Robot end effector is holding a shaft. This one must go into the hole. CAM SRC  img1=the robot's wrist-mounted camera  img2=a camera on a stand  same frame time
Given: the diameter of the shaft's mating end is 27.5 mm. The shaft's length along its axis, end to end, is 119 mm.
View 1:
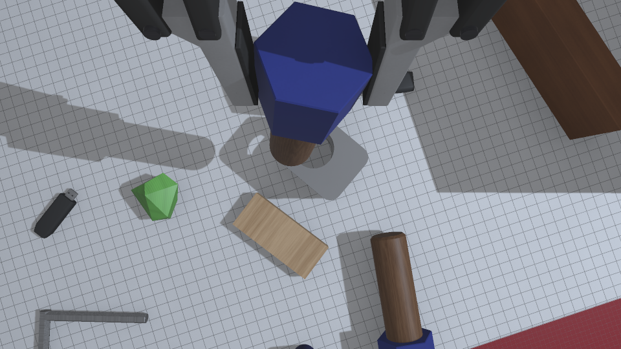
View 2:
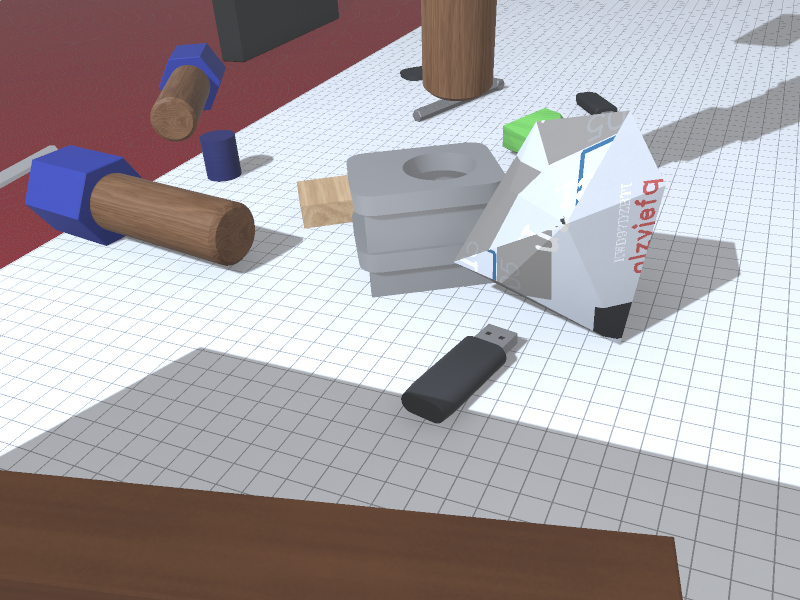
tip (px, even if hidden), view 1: (290, 146)
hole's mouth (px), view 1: (313, 147)
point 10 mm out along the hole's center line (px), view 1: (313, 146)
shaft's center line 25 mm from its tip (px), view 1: (294, 134)
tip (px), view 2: (457, 86)
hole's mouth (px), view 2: (439, 165)
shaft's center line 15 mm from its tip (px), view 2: (458, 50)
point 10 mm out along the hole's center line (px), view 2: (438, 141)
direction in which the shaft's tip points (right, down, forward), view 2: [0.04, 0.73, 0.68]
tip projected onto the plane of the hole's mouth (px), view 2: (459, 153)
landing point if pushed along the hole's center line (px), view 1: (292, 150)
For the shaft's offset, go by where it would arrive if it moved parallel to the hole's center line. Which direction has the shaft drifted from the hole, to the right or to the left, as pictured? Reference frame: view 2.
It has drifted to the right.
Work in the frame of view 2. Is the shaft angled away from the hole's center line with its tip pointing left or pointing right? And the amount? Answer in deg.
2° left
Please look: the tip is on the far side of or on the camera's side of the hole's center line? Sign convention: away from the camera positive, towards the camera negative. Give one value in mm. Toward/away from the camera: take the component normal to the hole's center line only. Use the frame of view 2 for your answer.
12.5
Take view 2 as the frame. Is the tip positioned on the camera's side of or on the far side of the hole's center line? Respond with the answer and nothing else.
far side
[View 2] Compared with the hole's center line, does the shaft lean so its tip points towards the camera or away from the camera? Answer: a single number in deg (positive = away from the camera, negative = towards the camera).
11
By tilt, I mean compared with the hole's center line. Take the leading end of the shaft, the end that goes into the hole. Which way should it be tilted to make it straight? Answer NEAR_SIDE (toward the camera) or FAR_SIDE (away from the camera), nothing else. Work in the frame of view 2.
NEAR_SIDE
